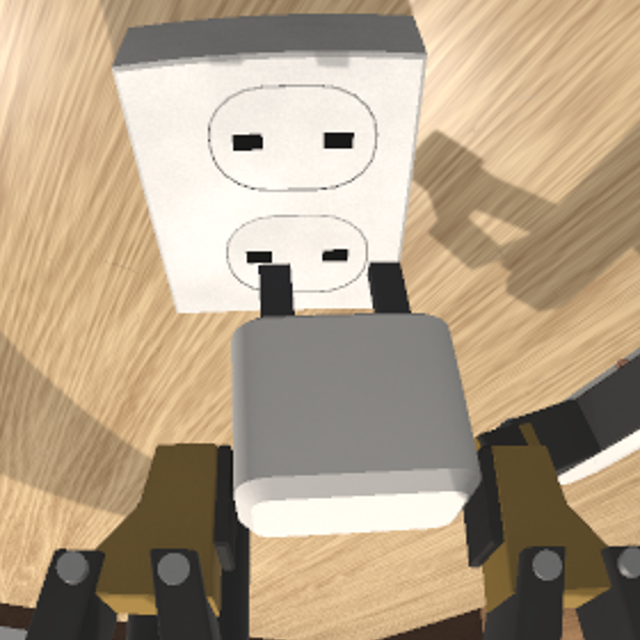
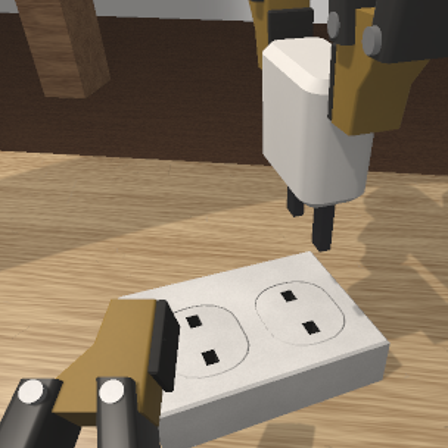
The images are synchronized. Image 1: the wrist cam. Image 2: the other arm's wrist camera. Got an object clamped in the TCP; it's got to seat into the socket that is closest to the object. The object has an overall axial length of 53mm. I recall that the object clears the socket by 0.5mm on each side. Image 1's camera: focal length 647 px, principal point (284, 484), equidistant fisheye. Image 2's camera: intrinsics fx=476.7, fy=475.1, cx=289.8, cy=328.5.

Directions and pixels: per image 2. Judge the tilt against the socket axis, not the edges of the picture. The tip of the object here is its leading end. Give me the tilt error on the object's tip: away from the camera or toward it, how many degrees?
Away from the camera, 3°
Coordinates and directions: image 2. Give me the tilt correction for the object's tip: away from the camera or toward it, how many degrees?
Toward the camera, 3°
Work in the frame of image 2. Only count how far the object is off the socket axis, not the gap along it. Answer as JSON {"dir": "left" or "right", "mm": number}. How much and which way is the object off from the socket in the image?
{"dir": "right", "mm": 2}
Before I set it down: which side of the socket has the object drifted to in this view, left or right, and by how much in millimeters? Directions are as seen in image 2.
Right, 2 millimeters
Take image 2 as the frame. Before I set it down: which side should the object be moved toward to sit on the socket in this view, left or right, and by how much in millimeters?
Left, 2 millimeters
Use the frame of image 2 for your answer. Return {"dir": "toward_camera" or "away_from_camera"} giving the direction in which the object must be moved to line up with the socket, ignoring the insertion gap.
{"dir": "away_from_camera"}
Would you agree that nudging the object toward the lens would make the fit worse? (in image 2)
Yes
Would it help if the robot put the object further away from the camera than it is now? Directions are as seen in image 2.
Yes
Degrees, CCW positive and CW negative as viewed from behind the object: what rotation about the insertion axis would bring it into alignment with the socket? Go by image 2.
2°
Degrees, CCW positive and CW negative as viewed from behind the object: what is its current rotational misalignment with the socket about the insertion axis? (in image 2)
-2°
